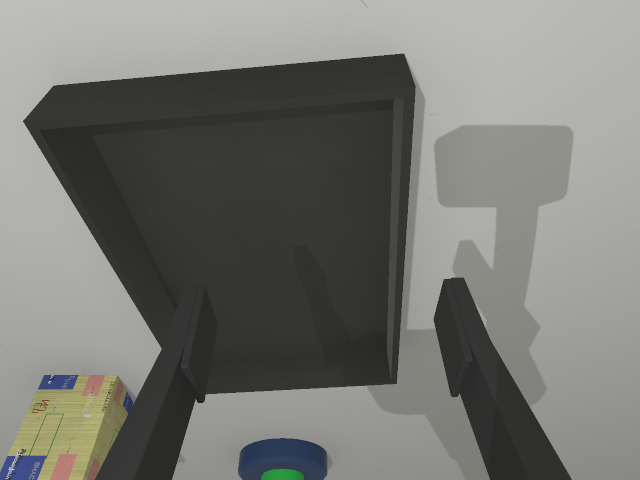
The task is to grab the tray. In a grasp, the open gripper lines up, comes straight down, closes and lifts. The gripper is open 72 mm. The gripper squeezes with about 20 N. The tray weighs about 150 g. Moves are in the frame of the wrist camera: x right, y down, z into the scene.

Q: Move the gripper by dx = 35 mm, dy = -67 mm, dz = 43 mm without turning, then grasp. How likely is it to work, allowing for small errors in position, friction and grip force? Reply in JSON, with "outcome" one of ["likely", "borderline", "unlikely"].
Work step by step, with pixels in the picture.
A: Open fingertips: [320, 127] and [494, 122]
Their height above the table: 12 mm
Way in: clear.
The fingers overlap it by 16 mm from their tips.
Width at the pads: 4 mm
Once gripped, the pads press on it head-on.
Weight: about 150 g
Center of mass: [268, 262], 107 mm horizontally from the middle of where it's gripped
The pads can hold that.
Answer: {"outcome": "likely"}

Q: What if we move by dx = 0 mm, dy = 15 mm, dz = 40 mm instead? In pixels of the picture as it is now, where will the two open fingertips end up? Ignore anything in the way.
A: [235, 328] and [412, 324]

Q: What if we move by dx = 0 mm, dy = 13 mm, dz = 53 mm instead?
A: [240, 317] and [406, 313]
